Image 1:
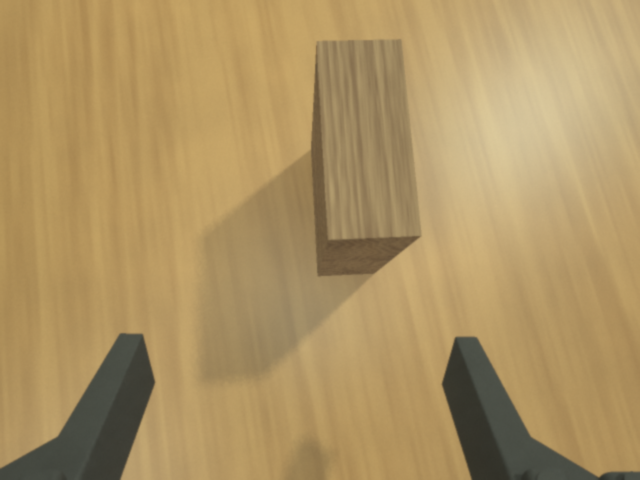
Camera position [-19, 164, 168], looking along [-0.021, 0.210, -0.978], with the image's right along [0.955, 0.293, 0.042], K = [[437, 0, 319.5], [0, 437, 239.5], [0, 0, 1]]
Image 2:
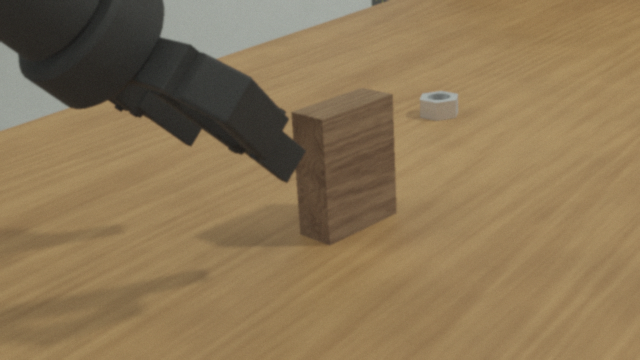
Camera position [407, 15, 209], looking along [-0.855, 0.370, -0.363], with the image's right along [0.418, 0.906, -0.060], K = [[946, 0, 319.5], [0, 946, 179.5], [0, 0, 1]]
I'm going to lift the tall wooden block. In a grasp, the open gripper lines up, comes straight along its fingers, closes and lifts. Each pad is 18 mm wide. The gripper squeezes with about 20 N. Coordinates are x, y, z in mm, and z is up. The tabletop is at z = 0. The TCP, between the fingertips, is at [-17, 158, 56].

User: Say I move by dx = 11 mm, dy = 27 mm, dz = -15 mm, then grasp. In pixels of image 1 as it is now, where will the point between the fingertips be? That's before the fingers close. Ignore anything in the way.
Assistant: [365, 277]

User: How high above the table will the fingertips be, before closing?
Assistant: 41 mm

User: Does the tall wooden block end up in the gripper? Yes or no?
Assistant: No

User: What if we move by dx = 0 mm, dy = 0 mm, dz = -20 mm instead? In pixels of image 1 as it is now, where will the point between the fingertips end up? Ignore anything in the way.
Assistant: [300, 356]
